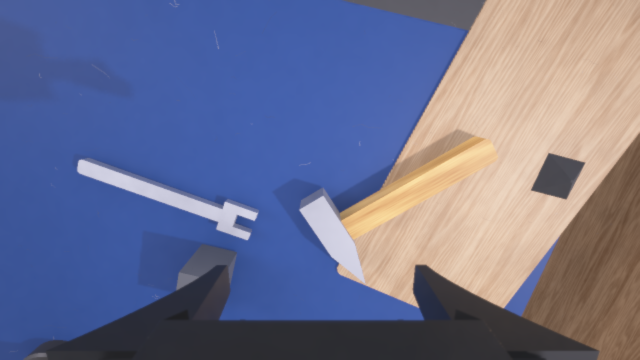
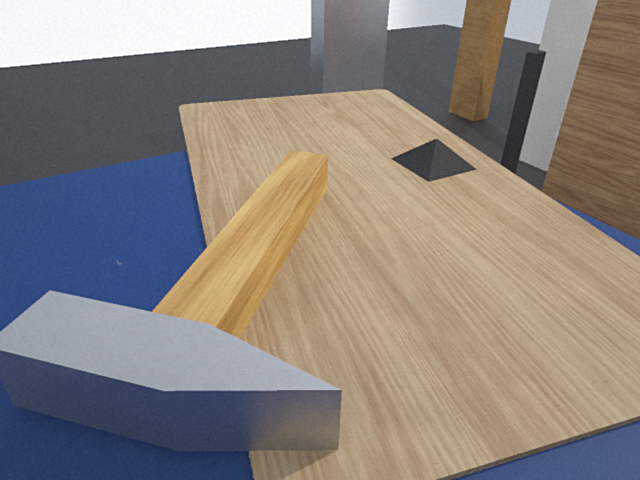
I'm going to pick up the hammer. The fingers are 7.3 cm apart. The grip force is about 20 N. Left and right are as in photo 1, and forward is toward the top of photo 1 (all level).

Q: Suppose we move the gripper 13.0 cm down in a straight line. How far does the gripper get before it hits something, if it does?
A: All the way
